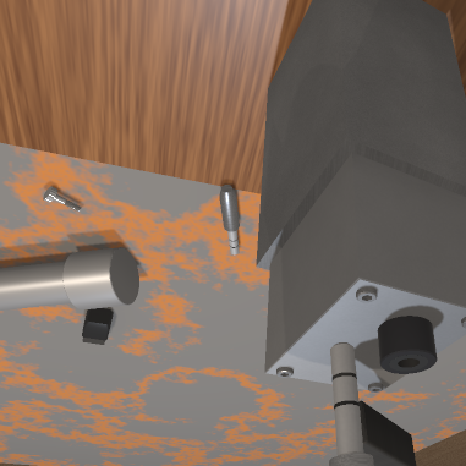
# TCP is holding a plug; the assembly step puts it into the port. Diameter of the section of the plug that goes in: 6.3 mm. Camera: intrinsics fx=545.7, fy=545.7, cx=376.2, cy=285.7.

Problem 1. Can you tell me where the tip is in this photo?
(341, 346)
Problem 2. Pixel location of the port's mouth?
(408, 363)
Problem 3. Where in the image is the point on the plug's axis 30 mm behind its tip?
(351, 459)
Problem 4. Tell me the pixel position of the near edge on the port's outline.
(408, 358)
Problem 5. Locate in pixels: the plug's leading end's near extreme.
(341, 342)
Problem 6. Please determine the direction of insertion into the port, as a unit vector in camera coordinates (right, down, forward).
[-0.06, -0.84, 0.54]
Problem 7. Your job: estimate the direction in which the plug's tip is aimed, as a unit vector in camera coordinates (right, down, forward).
[-0.11, -0.84, 0.53]
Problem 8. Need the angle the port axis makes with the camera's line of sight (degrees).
66°
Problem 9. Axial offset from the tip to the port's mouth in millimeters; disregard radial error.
4.9 mm
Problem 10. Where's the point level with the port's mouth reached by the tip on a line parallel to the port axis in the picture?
(341, 329)
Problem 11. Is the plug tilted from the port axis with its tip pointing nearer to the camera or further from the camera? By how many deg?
0°
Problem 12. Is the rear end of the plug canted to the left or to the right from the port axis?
right
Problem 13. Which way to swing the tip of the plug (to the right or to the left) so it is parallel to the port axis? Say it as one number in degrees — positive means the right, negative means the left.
2
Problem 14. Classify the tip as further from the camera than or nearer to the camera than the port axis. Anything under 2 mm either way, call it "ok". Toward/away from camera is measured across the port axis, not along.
nearer
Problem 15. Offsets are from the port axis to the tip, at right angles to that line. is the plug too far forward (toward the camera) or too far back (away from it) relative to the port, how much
too far forward, 25.1 mm
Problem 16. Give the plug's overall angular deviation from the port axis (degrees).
2°
